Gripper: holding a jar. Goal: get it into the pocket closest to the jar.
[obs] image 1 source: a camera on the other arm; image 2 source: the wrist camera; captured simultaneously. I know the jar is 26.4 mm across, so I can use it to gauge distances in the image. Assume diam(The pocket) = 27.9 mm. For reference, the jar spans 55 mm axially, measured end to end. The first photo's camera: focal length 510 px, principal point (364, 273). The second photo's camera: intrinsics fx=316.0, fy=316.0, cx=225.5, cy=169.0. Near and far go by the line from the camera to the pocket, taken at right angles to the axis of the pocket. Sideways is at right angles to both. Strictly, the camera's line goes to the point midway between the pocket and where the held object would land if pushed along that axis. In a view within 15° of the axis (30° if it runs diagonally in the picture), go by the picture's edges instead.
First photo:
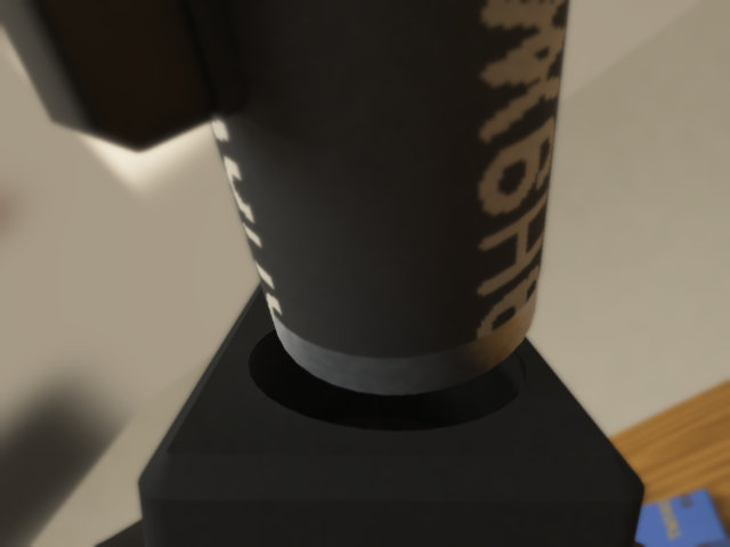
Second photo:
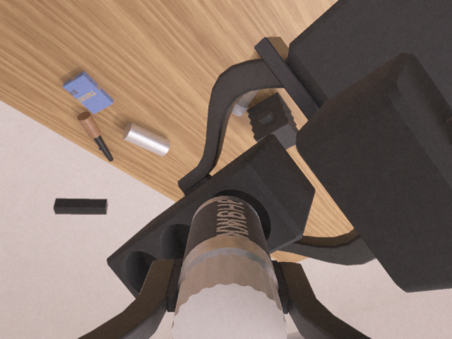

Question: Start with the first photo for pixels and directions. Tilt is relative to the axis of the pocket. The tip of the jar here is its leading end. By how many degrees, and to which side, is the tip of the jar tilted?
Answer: 7° to the right
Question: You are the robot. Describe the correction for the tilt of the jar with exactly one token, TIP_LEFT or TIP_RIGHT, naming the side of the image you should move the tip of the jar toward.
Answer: TIP_LEFT
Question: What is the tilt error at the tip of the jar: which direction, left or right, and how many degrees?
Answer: Right, 7°
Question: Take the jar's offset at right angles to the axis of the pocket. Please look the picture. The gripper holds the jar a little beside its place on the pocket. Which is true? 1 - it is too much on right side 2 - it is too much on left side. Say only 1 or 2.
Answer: 1
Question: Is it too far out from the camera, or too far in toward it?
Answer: Too far out from the camera, 2 mm.
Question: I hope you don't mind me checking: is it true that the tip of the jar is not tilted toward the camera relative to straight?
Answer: Yes
